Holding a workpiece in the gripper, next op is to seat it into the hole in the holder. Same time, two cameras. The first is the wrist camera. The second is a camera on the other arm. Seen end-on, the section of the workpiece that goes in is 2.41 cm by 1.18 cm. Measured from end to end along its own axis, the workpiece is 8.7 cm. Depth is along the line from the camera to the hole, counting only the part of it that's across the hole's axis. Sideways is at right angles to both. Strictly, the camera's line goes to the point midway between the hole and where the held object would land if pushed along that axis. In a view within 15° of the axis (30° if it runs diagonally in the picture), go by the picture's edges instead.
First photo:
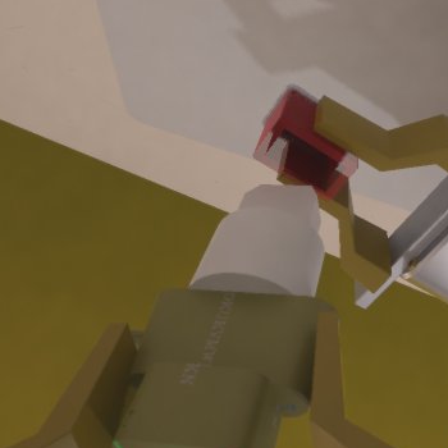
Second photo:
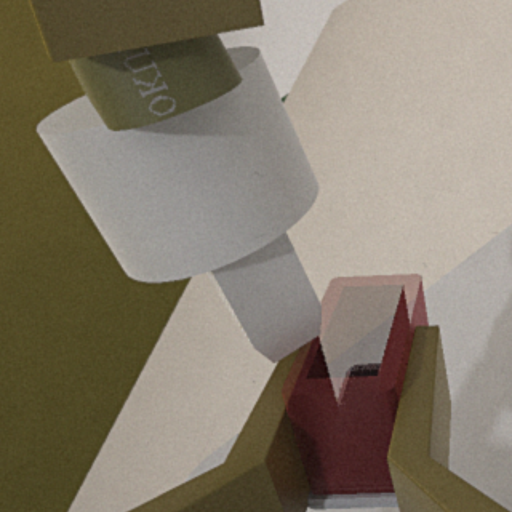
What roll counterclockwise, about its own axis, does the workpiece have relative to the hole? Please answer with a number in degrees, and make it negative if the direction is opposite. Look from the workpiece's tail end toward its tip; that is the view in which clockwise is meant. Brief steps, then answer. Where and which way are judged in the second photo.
Across its tip, its midline runs from [258, 341] to [303, 314]
Matched to the hole, that would run from [259, 331] to [303, 323]
So it's rolled about 39° counterclockwise
Final answer: +39
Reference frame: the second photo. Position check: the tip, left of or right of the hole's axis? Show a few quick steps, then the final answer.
Tip at [281, 327], hole at [358, 327]
Gap along the axis ≈ 2.2 mm
Pushed straight in, it lands at [284, 336]
Its miss has a component of 75.1 px left
Scale that way ≈ 5.84 px/mm
Offset = 75.1 / 5.84 = 12.9 mm
Final answer: left
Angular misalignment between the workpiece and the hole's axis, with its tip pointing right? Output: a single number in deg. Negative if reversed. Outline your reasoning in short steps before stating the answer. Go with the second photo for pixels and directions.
Tip at [281, 327]
50 mm back along its center line: [148, 72]
If it were straight, that would be at [207, 64]
The difference has a component of 63.3 px left
At about 7.51 px/mm, that's 63.3 / 7.51 = 8.4 mm
Its tail end leans asin(8.4 / 50) = 10° that way, so its tip points right
Final answer: +10
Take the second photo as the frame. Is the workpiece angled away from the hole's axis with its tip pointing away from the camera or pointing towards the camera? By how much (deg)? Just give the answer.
5 degrees towards
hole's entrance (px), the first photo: [305, 161]
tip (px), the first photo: [288, 194]
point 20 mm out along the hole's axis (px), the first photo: [299, 193]
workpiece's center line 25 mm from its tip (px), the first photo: [268, 248]
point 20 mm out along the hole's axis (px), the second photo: [339, 236]
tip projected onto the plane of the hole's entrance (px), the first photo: [288, 191]
